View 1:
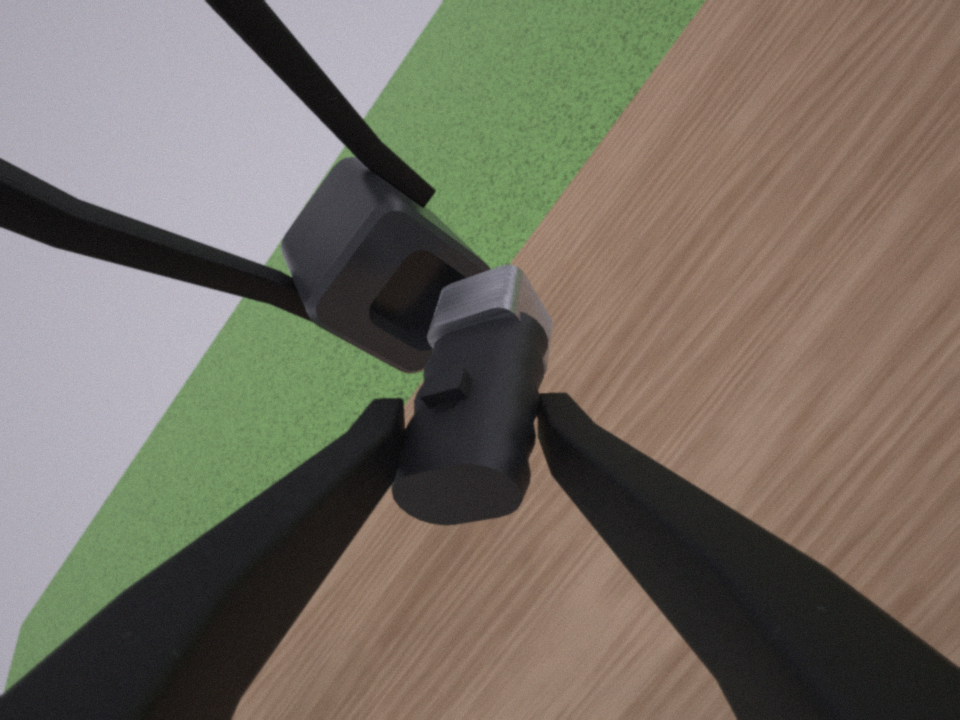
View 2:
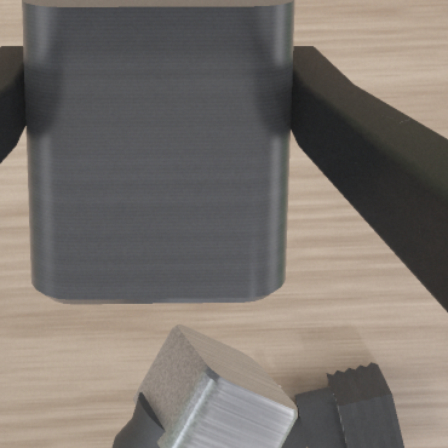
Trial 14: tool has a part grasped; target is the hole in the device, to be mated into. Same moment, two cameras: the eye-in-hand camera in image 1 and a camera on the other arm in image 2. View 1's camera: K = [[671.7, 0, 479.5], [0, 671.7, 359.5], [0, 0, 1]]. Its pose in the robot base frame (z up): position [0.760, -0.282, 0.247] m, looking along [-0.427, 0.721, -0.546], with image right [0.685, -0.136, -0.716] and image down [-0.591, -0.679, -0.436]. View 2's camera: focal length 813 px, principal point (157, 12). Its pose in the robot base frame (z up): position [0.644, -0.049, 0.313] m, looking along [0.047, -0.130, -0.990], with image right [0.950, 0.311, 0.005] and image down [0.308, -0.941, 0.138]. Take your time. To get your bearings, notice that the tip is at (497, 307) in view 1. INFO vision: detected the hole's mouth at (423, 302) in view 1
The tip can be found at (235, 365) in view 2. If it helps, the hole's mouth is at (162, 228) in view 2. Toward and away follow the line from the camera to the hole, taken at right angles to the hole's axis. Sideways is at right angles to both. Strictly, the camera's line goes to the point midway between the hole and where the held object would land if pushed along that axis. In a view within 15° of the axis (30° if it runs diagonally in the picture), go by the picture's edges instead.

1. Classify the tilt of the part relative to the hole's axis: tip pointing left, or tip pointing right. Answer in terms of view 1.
right
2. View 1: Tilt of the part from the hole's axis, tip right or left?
right
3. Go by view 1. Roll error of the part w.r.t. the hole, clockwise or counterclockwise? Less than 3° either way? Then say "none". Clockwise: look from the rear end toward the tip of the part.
clockwise
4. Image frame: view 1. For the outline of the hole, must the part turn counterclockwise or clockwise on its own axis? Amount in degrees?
17.3° counterclockwise
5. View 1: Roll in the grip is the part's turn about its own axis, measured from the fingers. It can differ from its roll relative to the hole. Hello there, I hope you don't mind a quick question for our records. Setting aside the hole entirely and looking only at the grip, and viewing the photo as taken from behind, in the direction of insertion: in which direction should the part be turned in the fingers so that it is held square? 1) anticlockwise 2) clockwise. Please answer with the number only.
2
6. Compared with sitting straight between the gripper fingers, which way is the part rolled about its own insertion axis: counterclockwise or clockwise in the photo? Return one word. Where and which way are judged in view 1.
counterclockwise
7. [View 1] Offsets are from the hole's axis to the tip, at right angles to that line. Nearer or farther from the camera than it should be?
nearer
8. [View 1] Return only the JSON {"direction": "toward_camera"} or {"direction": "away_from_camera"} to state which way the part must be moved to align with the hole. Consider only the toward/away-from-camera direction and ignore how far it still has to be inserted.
{"direction": "away_from_camera"}
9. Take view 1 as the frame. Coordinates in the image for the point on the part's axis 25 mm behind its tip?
(483, 370)
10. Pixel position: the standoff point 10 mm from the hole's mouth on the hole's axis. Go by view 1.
(434, 316)
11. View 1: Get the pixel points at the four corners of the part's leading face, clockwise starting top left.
(438, 288), (516, 260), (555, 326), (480, 349)
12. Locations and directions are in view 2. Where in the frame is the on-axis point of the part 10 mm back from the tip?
(213, 406)
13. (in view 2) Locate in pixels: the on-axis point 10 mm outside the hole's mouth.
(162, 271)
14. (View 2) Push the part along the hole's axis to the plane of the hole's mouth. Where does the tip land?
(238, 226)
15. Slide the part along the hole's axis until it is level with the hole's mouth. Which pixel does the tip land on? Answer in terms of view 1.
(455, 263)
